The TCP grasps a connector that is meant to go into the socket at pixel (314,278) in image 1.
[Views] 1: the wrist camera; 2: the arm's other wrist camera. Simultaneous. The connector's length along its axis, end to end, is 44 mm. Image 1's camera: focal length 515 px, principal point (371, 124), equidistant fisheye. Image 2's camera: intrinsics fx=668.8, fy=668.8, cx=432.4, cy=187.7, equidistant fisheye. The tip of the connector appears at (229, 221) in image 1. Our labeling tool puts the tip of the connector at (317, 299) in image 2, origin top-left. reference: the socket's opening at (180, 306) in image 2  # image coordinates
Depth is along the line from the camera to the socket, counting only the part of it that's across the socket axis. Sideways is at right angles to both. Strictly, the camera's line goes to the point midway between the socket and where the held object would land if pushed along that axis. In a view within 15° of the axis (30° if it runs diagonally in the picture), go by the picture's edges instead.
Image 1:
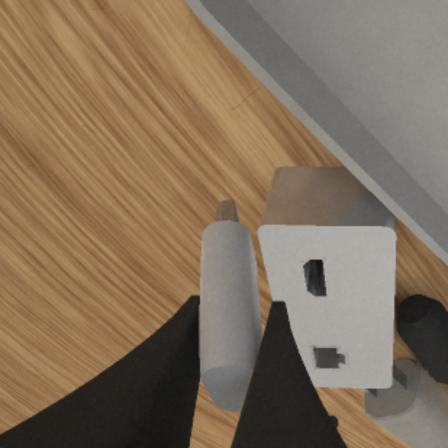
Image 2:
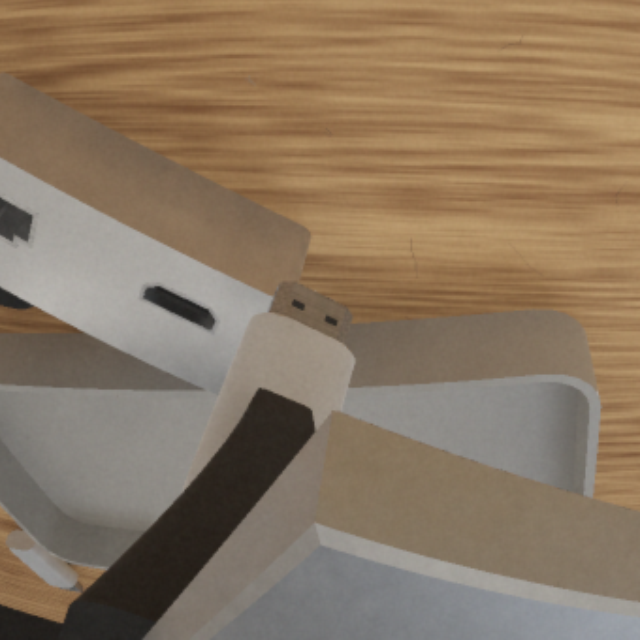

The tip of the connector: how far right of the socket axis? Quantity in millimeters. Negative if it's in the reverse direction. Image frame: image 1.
-23.5

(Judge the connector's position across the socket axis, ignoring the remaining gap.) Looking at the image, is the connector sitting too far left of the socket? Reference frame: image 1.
Yes

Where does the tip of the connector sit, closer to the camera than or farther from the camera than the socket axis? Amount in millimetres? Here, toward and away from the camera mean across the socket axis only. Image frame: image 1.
15.1 mm closer

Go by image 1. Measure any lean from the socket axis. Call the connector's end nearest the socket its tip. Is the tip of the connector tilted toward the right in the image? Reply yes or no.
no

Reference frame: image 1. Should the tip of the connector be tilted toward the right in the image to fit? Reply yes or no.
yes
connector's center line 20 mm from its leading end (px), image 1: (230, 287)
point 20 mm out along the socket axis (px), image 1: (306, 341)
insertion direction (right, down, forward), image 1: [0.02, -0.53, 0.85]
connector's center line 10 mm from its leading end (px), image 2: (300, 346)
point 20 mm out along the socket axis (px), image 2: (145, 384)
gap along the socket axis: 1.8 mm
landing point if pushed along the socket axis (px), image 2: (318, 292)
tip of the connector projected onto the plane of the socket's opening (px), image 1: (231, 216)

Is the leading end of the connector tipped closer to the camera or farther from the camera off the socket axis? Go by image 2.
closer

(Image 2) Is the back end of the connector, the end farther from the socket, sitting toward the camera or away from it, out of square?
Away from it

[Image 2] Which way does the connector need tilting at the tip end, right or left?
Left

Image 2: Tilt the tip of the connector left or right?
Left

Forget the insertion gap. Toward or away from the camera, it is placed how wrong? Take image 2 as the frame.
Too much toward the camera

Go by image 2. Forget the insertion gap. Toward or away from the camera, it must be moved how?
Away from the camera
